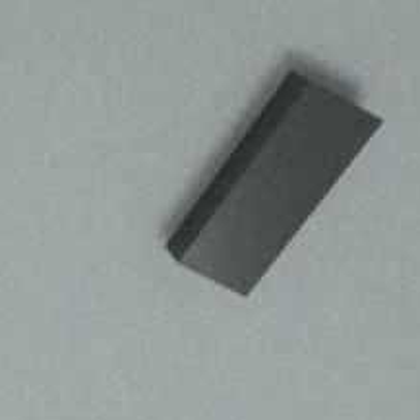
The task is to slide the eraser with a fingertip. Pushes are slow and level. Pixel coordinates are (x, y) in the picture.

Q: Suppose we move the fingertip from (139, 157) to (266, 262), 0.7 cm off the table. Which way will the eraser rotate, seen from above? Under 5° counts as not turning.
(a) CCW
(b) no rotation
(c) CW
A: a
